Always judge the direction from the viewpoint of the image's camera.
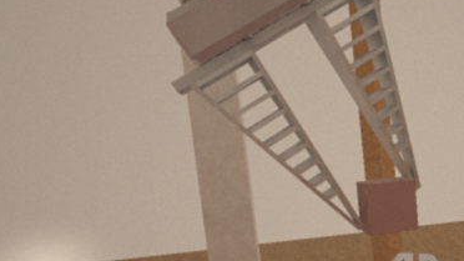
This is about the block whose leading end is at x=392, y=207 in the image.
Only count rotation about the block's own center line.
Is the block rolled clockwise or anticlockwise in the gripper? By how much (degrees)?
28 degrees clockwise
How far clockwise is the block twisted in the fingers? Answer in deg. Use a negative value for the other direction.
28
